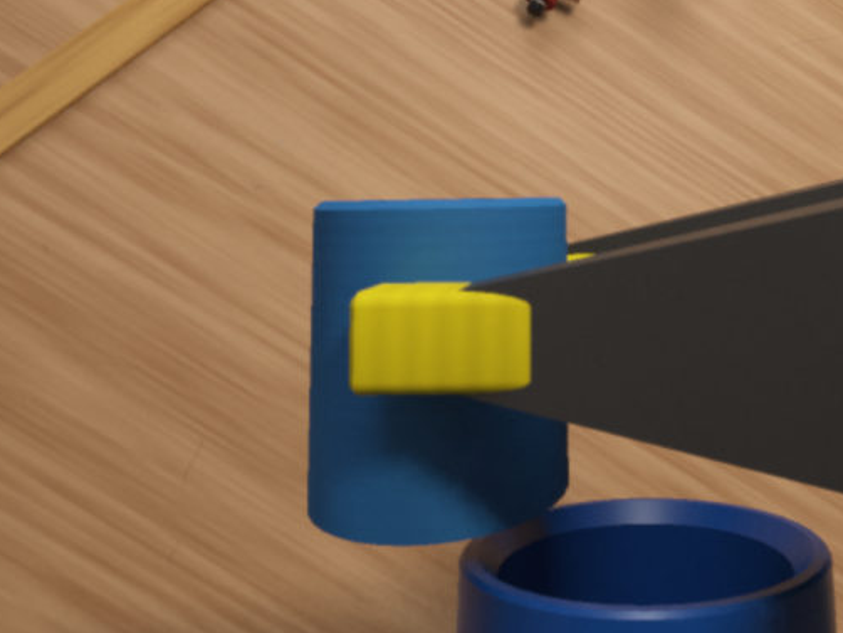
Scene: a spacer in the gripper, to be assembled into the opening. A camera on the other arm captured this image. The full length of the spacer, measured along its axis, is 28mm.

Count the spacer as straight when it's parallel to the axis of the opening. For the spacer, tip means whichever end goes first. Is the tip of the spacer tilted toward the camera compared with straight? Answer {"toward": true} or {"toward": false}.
{"toward": false}
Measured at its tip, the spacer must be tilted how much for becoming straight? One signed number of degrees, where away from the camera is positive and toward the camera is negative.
-8.5°
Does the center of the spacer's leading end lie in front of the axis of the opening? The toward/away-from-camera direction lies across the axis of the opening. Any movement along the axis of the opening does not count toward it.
no
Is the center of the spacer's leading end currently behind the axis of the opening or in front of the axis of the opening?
behind
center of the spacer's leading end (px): (443, 487)
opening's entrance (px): (644, 541)
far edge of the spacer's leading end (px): (457, 445)
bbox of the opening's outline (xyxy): [498, 504, 792, 595]
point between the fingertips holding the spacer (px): (423, 306)
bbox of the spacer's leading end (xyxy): [307, 445, 568, 545]
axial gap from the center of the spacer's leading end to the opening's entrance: 5.0 mm
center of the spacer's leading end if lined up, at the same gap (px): (643, 486)
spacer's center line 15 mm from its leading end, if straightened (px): (450, 330)
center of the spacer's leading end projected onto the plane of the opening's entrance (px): (441, 542)
